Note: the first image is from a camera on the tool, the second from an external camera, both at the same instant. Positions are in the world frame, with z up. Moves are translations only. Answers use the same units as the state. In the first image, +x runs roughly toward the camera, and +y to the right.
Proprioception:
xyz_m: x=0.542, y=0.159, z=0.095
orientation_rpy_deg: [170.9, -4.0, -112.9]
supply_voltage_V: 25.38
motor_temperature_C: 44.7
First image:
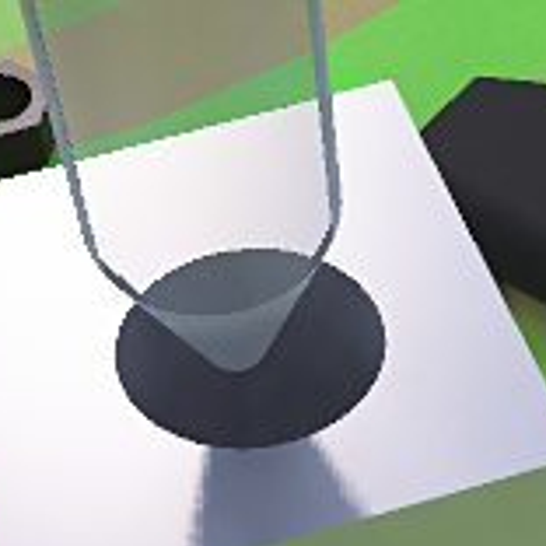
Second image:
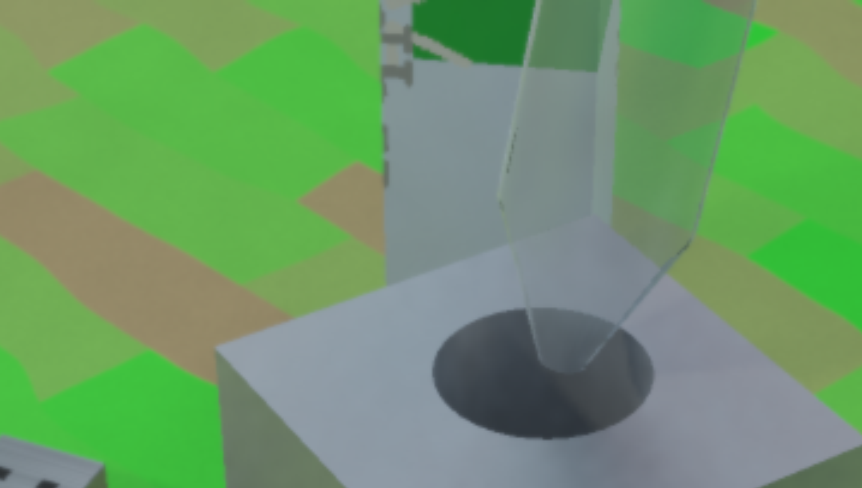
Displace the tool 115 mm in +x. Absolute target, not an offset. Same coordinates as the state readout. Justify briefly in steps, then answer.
Now at x=0.542, y=0.159, z=0.095
Move by x=0.115, y=0.000, z=0.000
x: 0.542 + 0.115 = 0.657
y: 0.159 + 0.000 = 0.159
z: 0.095 + 0.000 = 0.095
Answer: x=0.657, y=0.159, z=0.095
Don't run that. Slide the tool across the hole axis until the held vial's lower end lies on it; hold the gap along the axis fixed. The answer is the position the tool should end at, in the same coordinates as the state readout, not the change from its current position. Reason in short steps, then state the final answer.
Now at x=0.542, y=0.159, z=0.095
Move by x=-0.001, y=0.001, z=0.000
x: 0.542 - 0.001 = 0.541
y: 0.159 + 0.001 = 0.160
z: 0.095 + 0.000 = 0.095
Answer: x=0.541, y=0.160, z=0.095
